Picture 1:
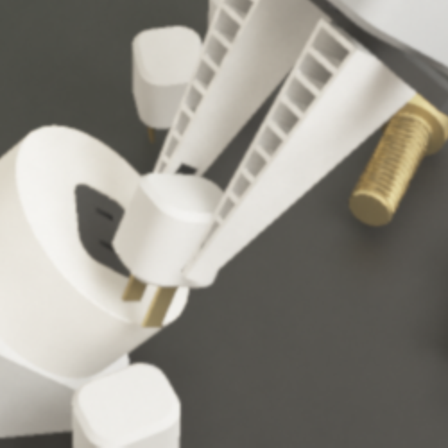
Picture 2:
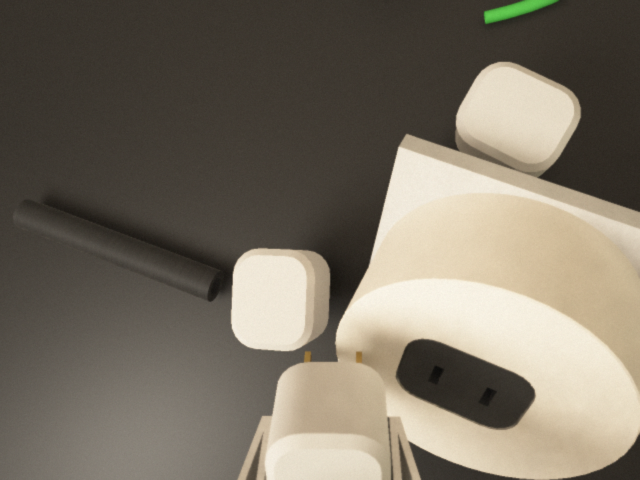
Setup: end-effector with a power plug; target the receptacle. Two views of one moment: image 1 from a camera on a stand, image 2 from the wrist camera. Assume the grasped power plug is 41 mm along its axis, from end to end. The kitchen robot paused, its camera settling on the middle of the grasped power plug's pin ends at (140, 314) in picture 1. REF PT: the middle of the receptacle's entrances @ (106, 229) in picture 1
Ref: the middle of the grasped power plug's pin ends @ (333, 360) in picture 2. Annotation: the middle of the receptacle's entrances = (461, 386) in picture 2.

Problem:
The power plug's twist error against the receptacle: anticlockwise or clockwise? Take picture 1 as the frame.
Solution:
The twist error is anticlockwise.
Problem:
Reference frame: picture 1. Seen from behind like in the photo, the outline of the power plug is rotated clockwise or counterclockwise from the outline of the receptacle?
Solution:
counterclockwise
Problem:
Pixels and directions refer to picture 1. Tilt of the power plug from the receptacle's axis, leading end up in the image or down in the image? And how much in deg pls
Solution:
down, 26.4 deg
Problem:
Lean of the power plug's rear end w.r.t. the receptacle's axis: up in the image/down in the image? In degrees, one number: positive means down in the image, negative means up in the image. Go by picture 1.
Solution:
-26.4
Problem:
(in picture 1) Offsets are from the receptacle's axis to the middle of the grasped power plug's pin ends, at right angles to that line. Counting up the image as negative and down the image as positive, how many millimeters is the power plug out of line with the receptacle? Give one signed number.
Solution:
+25.8 mm
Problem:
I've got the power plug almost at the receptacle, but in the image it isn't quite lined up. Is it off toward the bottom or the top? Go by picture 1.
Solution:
bottom
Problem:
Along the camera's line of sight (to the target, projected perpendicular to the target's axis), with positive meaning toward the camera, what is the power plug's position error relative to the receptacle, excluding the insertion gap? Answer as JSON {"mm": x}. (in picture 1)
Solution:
{"mm": 18.3}
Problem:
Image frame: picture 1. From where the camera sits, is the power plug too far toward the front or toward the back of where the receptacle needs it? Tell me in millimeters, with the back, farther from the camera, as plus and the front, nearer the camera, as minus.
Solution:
-18.3 mm
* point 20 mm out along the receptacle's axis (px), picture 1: (152, 193)
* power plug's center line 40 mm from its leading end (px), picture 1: (190, 197)
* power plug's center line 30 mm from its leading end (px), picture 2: (330, 451)
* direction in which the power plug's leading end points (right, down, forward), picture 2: [0.05, -0.44, 0.90]
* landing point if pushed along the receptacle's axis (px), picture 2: (338, 350)
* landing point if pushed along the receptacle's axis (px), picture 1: (132, 320)
